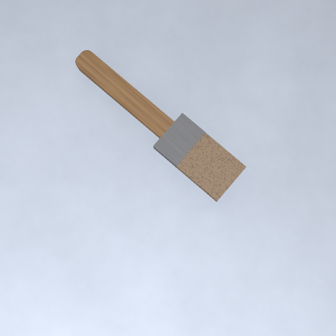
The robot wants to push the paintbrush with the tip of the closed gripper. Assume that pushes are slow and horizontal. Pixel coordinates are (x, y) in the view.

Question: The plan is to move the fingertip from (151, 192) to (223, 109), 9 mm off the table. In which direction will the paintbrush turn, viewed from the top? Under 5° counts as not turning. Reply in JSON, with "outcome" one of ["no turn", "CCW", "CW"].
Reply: {"outcome": "CCW"}
